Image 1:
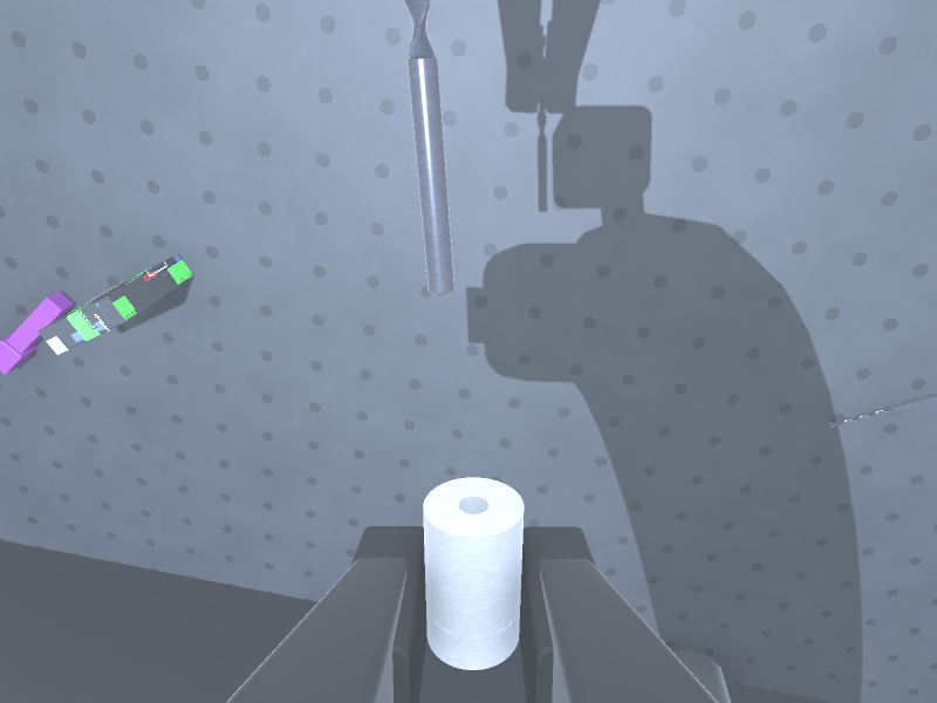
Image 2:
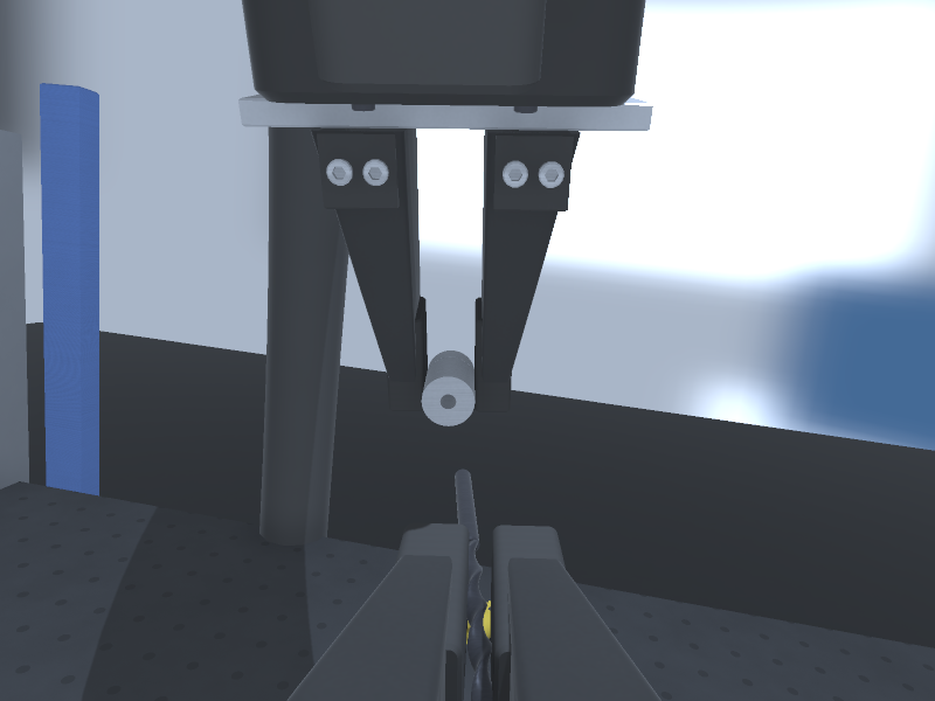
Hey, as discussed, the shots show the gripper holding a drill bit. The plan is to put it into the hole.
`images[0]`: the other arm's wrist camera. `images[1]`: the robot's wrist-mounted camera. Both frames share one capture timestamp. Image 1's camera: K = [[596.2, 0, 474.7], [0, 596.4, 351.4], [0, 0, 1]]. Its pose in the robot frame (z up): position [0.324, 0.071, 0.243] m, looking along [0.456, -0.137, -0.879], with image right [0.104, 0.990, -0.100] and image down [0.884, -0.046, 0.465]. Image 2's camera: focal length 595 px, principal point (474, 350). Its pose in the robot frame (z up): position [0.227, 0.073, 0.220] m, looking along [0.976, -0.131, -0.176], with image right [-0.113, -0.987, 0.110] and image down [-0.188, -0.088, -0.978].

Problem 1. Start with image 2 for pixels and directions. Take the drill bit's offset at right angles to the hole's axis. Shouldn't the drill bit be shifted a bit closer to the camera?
Yes
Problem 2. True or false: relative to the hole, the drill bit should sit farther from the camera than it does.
False
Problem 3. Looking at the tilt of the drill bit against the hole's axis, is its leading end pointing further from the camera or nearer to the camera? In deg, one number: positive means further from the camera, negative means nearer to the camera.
4
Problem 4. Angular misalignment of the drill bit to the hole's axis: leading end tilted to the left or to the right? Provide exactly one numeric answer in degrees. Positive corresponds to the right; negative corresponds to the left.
-3
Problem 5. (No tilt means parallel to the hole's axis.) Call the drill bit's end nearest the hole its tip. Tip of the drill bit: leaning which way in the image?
Left
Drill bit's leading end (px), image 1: (441, 292)
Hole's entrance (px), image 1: (473, 505)
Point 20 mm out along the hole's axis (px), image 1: (474, 376)
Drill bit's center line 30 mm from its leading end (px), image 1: (421, 42)
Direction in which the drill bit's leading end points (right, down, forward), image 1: [0.06, 0.91, 0.41]
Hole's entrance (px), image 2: (448, 401)
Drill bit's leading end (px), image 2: (462, 475)
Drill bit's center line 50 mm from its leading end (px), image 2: (478, 628)
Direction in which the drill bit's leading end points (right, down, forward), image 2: [-0.06, -0.24, 0.97]
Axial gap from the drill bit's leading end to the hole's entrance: 30.0 mm
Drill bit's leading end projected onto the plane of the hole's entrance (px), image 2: (464, 420)
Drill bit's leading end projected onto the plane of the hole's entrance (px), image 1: (444, 483)
